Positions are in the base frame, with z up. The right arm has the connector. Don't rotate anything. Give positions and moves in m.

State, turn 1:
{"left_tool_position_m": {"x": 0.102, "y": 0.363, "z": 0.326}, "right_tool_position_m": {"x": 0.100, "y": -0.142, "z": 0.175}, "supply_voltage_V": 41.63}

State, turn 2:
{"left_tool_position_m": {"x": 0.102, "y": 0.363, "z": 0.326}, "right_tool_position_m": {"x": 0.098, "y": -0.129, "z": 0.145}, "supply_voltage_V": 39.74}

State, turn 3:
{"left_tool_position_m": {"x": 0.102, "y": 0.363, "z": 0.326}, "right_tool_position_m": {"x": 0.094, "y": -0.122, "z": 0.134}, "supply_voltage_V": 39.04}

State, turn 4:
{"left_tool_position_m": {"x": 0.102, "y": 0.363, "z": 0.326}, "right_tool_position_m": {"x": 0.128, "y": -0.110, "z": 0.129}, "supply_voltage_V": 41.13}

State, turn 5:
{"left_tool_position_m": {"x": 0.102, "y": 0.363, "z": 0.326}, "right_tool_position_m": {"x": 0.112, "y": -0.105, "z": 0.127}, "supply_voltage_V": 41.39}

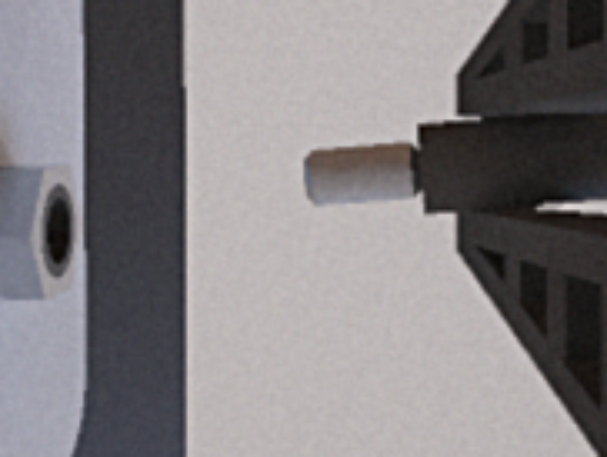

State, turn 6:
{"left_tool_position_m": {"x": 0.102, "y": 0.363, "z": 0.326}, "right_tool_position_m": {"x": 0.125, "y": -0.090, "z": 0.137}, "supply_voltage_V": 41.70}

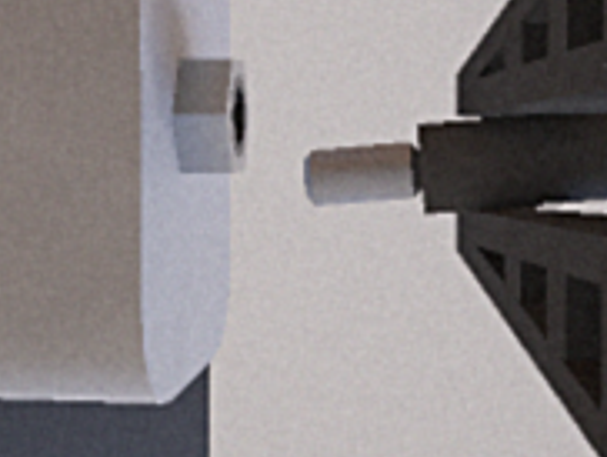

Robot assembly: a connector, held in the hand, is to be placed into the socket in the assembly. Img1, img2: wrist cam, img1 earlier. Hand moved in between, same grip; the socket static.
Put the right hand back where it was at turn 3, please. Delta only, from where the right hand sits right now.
{"x": -0.031, "y": -0.032, "z": -0.003}
